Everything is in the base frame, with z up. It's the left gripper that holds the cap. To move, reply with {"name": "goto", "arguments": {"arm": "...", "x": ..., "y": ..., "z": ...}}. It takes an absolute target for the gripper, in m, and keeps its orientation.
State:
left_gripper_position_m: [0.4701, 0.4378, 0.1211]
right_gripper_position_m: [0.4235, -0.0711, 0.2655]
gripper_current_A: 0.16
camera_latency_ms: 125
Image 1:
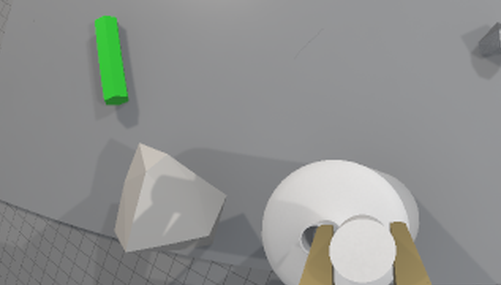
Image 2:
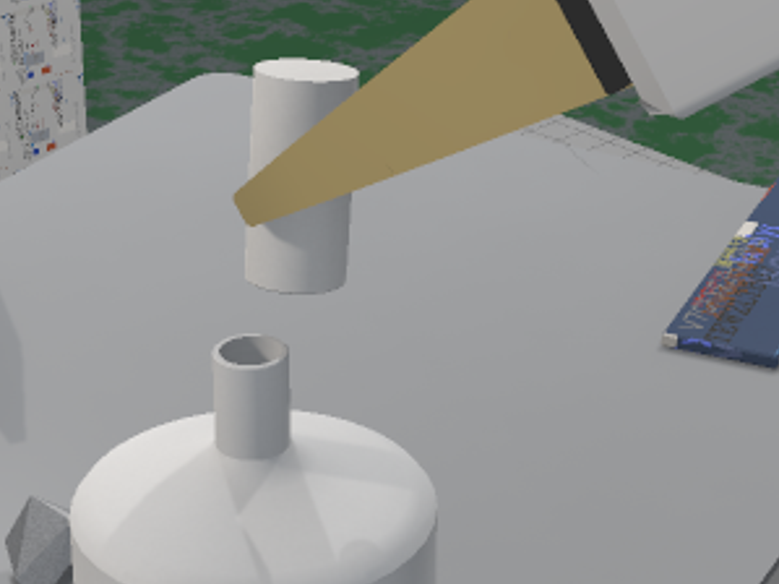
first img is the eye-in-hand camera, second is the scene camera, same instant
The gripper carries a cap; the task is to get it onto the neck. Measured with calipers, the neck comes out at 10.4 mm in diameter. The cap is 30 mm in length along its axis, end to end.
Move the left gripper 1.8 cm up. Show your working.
Now at [0.4701, 0.4378, 0.1211]
Move by [0.0000, 0.0000, 0.0180]
x: 0.4701 + 0.0000 = 0.4701
y: 0.4378 + 0.0000 = 0.4378
z: 0.1211 + 0.0180 = 0.1391
=> {"name": "goto", "arguments": {"arm": "left", "x": 0.4701, "y": 0.4378, "z": 0.1391}}
